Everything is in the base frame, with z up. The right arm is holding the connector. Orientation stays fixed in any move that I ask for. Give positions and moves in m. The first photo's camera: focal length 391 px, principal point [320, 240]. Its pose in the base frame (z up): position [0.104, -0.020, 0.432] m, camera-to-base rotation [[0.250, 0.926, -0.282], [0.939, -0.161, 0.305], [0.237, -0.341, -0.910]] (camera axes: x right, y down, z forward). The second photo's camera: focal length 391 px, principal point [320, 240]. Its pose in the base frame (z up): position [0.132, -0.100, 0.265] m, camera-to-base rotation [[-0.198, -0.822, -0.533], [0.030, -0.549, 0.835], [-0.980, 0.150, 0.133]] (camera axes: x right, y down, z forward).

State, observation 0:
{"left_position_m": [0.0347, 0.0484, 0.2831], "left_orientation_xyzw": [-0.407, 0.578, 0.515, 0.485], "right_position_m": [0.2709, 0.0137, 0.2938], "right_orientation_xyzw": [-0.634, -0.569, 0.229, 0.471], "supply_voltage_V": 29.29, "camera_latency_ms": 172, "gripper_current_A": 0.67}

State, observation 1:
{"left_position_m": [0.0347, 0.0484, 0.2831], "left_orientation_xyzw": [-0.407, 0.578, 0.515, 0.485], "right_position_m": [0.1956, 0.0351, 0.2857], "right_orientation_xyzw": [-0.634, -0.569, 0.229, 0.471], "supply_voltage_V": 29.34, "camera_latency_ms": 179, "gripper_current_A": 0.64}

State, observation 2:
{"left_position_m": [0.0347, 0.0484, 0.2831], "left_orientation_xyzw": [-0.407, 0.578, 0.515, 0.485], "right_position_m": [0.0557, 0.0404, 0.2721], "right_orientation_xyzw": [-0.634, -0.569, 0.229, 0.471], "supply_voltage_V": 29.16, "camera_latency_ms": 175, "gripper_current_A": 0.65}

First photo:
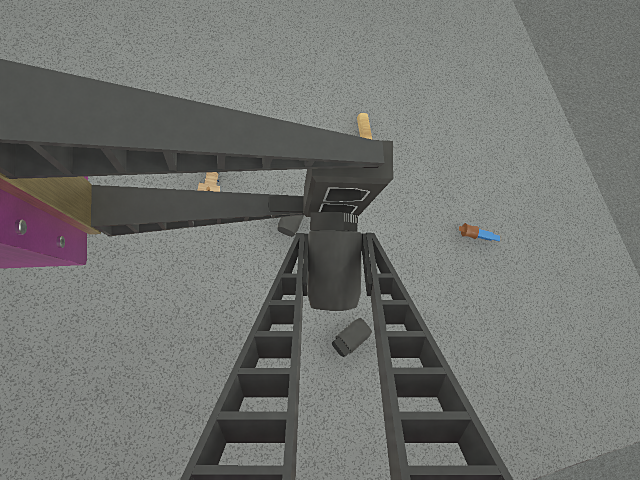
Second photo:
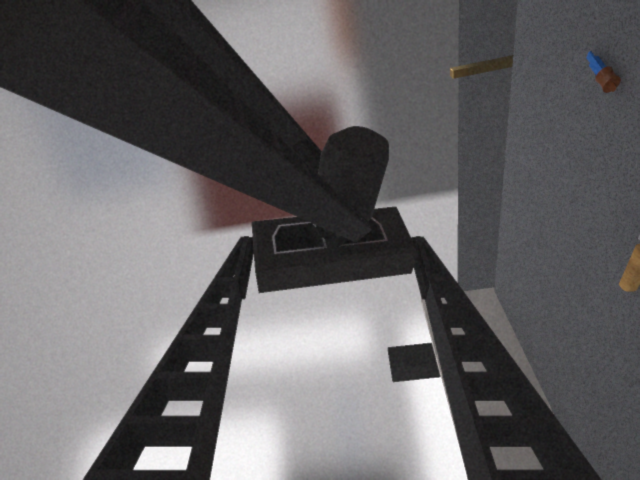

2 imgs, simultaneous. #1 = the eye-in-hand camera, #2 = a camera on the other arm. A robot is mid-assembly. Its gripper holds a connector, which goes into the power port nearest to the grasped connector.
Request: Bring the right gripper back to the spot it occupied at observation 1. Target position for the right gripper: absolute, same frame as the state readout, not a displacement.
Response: [0.1956, 0.0351, 0.2857]
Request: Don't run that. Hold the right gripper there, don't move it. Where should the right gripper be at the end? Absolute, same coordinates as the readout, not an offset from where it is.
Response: [0.0557, 0.0404, 0.2721]
